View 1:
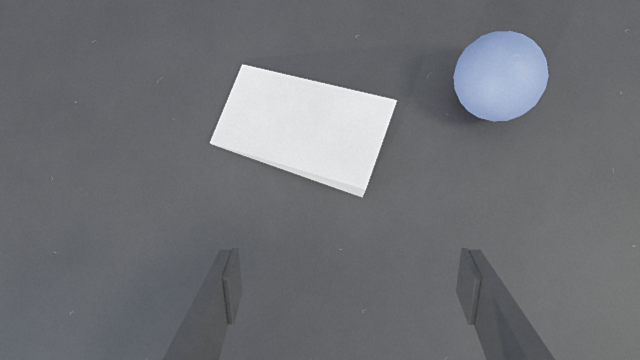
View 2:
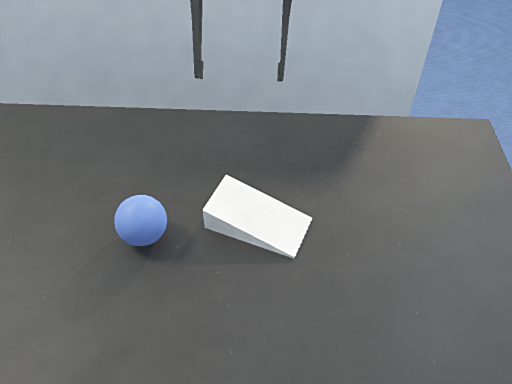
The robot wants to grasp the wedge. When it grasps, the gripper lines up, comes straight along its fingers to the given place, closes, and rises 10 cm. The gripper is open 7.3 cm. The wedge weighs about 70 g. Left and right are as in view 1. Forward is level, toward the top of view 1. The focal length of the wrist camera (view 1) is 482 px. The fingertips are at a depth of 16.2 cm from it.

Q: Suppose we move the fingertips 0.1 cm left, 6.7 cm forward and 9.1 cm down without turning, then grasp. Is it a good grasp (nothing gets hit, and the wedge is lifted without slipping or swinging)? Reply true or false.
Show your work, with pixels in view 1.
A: Open fingertips: (272, 145) and (406, 144)
Their height above the table: 2.4 cm
Way in: clear.
The fingers overlap it by 0.9 cm from their tips.
They meet a corner or a slope.
That's too steep for friction to hold.
Answer: false

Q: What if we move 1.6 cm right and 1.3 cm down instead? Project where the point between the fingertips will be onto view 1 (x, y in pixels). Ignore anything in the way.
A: (392, 269)

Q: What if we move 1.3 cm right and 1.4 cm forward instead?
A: (387, 227)
